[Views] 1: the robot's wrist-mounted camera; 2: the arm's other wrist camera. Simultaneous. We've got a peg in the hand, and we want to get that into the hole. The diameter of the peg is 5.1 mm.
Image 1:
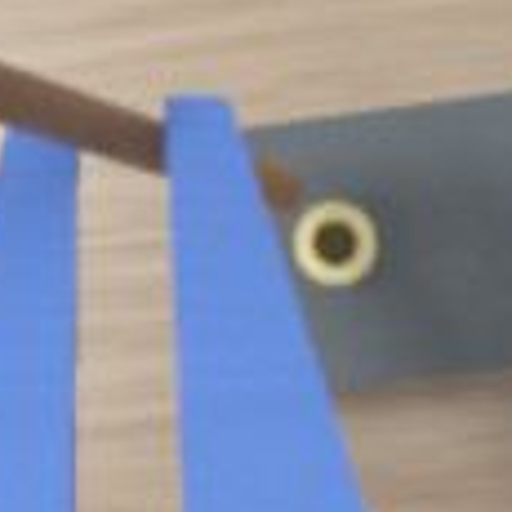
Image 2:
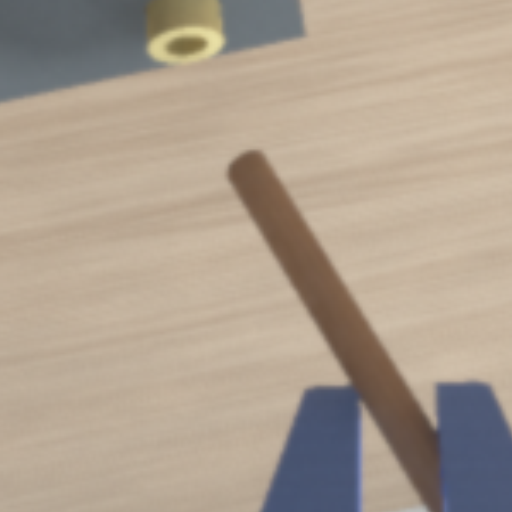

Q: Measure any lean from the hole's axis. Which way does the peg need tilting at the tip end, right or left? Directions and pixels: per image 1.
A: Left
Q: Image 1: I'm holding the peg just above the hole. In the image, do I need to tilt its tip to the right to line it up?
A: No
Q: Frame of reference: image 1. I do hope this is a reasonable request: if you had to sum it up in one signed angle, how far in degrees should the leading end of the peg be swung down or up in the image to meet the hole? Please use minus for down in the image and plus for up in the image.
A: +5°
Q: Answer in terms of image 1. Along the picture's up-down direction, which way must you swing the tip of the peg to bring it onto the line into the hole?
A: Upward
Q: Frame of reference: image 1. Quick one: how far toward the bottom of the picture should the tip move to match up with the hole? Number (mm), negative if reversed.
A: 5
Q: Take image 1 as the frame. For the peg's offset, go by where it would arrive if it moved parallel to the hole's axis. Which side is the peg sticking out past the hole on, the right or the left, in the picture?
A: left
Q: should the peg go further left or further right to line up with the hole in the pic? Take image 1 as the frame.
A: further right
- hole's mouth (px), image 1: (334, 242)
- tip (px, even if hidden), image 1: (284, 191)
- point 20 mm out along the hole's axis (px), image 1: (330, 234)
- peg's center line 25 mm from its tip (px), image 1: (165, 150)
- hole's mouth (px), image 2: (186, 45)
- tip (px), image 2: (241, 159)
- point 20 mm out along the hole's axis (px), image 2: (201, 207)
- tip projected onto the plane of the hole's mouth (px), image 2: (229, 57)
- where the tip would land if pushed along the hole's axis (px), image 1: (290, 200)
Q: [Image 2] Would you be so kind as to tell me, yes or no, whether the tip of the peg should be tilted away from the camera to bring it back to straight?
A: Yes
